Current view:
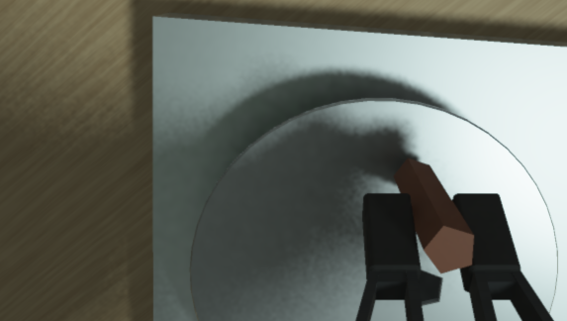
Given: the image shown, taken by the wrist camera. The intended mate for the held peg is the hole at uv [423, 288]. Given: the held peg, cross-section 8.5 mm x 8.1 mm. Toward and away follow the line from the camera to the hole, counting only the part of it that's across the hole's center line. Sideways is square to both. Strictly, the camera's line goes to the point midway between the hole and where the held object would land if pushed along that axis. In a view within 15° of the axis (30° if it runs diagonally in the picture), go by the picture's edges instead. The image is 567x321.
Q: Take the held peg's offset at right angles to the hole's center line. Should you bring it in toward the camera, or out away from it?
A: Out away from it
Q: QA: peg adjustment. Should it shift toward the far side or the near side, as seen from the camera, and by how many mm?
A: Far side, 29.3 mm
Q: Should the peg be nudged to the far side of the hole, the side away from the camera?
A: Yes
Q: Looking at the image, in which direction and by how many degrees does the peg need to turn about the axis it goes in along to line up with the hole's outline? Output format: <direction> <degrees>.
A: clockwise 4
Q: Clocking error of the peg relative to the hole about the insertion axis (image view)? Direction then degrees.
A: CCW 4 deg
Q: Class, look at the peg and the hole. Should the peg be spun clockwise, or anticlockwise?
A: clockwise
